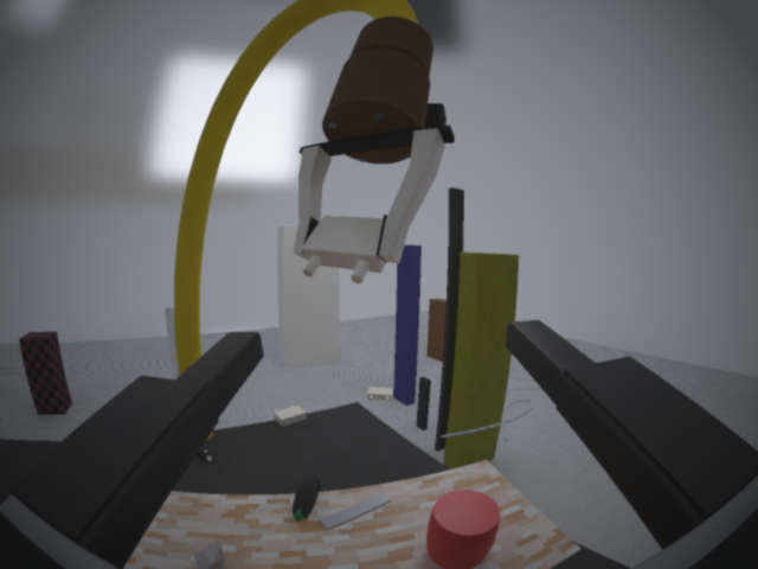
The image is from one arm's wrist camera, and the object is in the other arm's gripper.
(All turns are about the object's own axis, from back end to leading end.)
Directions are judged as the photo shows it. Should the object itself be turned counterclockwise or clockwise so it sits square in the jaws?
Counterclockwise
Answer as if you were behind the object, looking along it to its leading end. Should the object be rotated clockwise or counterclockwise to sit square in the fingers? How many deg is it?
6° clockwise
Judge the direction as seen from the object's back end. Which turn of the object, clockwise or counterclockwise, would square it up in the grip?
Clockwise
